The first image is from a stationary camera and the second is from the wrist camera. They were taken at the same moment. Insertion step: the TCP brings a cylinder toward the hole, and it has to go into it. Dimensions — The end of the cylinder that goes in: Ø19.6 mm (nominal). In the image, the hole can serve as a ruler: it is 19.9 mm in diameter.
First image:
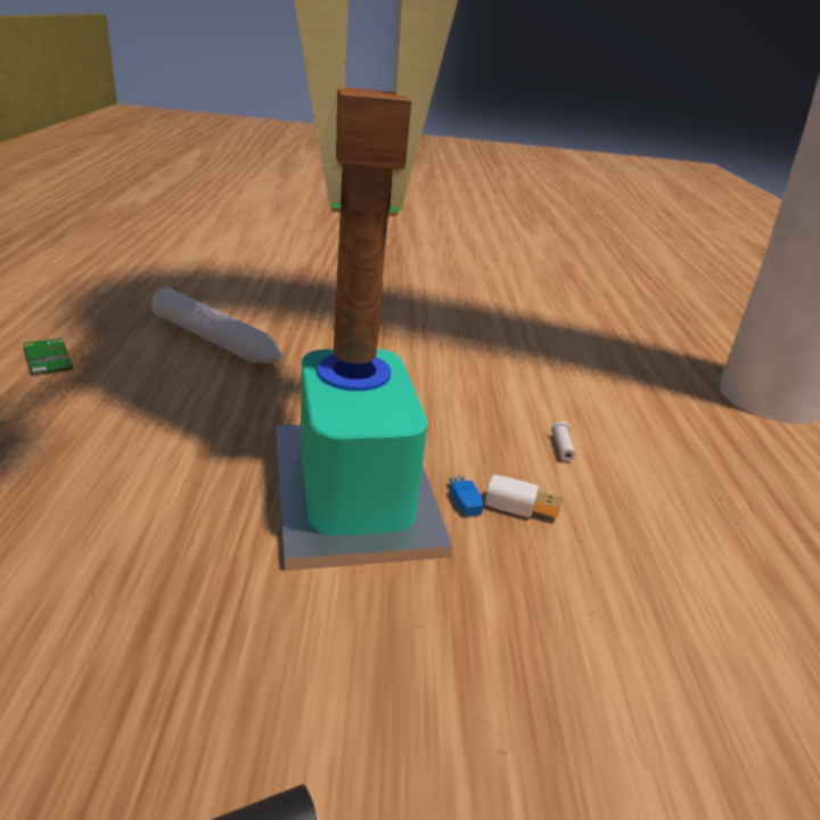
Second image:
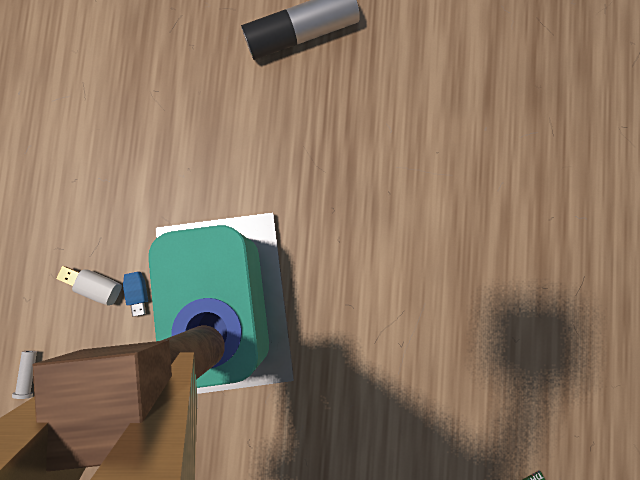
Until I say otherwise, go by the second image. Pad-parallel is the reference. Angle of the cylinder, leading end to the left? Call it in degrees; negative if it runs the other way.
-1
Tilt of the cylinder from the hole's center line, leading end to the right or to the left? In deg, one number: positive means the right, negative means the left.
1
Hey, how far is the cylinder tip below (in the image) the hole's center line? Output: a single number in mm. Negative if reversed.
5.9
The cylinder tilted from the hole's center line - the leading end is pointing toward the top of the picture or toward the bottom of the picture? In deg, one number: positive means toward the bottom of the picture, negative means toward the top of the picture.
-2
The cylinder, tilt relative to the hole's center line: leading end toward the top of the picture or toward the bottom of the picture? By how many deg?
Up, 2 degrees
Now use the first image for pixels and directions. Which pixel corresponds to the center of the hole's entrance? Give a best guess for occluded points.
(354, 368)
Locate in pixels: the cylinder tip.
(354, 353)
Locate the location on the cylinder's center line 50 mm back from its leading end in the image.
(362, 244)
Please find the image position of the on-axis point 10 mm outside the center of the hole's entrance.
(355, 348)
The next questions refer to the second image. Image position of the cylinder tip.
(203, 346)
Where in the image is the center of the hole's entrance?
(206, 333)
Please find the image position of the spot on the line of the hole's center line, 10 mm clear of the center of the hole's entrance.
(200, 335)
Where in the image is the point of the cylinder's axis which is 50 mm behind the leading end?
(167, 367)
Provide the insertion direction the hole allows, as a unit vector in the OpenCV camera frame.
[0.00, 0.11, 0.99]
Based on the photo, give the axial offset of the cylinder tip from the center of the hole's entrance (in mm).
4.6 mm
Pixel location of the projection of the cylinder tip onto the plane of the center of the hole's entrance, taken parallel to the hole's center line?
(206, 345)
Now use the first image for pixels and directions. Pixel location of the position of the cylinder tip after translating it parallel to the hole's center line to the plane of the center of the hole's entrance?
(354, 362)
